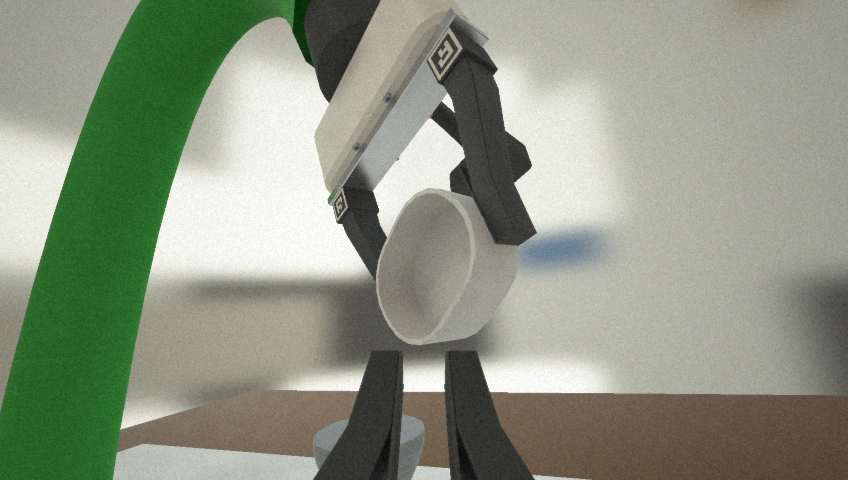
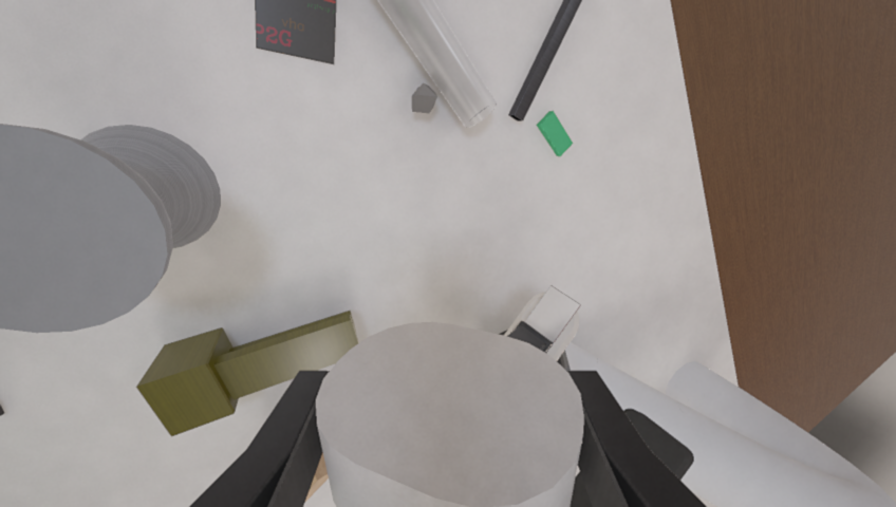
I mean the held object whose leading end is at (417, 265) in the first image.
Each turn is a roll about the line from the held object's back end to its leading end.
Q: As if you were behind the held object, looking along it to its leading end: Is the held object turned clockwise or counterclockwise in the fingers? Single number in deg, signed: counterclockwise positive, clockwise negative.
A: -23
